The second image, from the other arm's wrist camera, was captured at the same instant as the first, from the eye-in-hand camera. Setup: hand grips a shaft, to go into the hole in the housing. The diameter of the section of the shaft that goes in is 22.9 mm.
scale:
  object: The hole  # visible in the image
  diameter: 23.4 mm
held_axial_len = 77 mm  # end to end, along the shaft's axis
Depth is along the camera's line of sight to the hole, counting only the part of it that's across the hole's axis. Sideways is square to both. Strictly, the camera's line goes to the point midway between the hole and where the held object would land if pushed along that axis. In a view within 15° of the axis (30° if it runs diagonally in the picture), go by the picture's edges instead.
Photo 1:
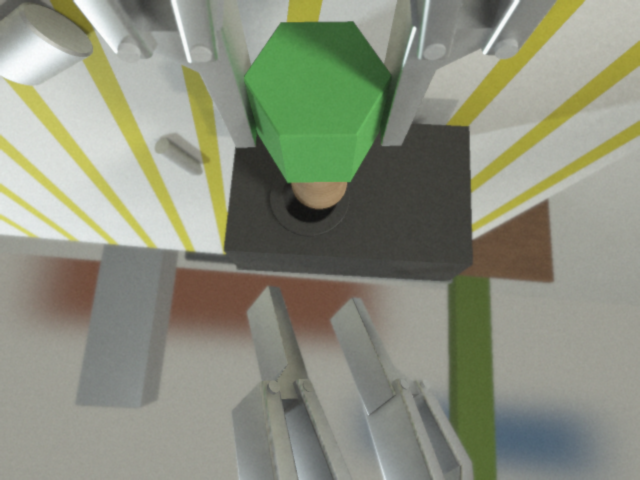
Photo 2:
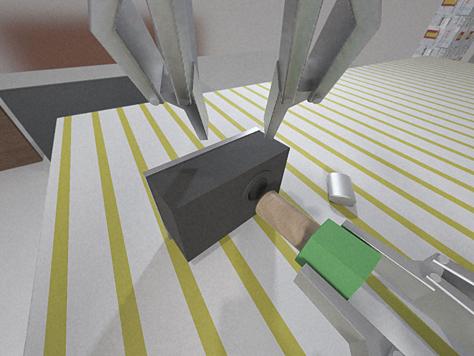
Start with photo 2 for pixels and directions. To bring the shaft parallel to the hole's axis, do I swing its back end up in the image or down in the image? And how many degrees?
0°
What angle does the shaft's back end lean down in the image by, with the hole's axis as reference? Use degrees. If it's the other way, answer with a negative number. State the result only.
0
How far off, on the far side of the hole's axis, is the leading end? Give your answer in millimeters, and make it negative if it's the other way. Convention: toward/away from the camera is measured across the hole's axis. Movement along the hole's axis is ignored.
-0.9
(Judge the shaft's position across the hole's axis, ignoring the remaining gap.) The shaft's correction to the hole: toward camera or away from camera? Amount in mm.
Away from camera, 0.9 mm.
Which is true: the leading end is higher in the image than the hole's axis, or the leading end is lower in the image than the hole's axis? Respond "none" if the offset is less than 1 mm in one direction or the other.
lower
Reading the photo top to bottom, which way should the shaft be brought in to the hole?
Toward the top
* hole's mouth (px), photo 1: (309, 196)
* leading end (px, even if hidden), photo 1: (319, 184)
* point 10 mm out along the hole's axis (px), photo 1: (309, 188)
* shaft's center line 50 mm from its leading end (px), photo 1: (318, 126)
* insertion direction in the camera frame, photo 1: [0.00, 0.26, 0.97]
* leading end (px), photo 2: (264, 201)
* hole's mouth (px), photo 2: (258, 189)
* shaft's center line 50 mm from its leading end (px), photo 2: (319, 245)
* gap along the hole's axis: 10.7 mm
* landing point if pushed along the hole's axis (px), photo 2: (254, 193)
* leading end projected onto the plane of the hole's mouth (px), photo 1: (319, 193)
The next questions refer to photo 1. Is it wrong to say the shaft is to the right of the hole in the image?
No
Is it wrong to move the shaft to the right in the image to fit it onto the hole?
Yes
